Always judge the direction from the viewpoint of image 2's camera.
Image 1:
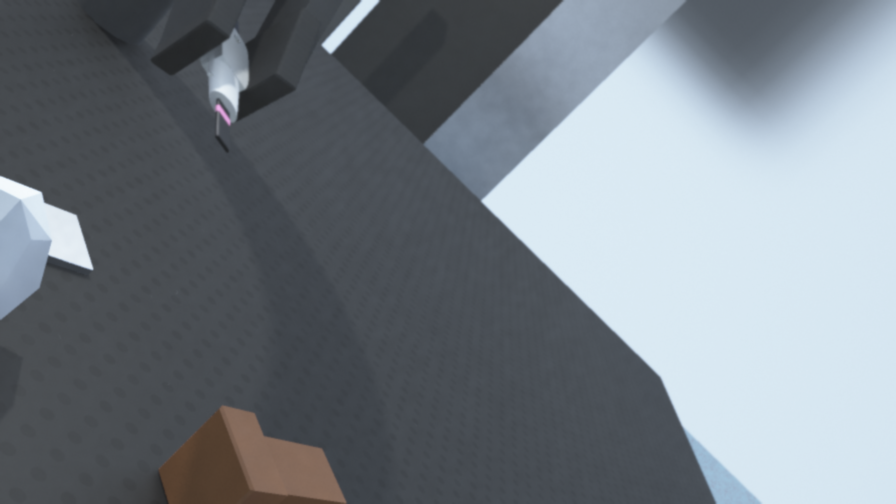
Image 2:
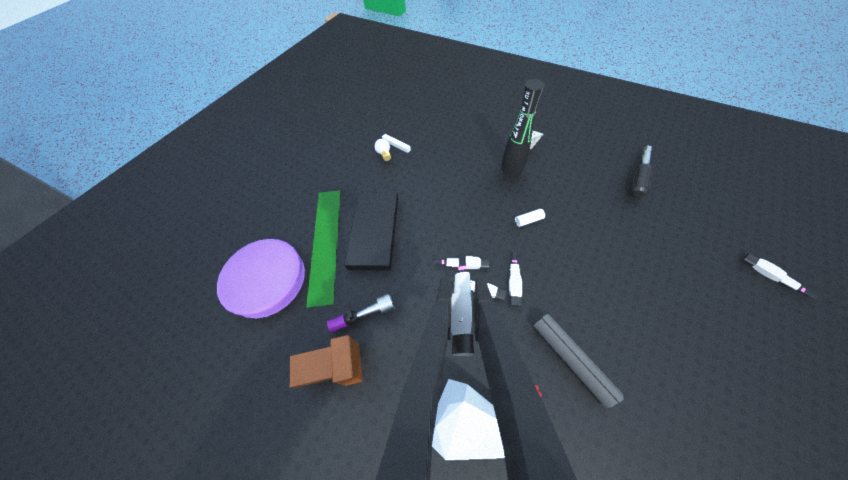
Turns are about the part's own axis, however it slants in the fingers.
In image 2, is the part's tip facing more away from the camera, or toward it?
away
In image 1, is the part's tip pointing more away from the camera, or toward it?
toward
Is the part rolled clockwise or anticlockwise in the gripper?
anticlockwise
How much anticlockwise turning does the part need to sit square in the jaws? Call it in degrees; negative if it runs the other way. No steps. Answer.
-20.2
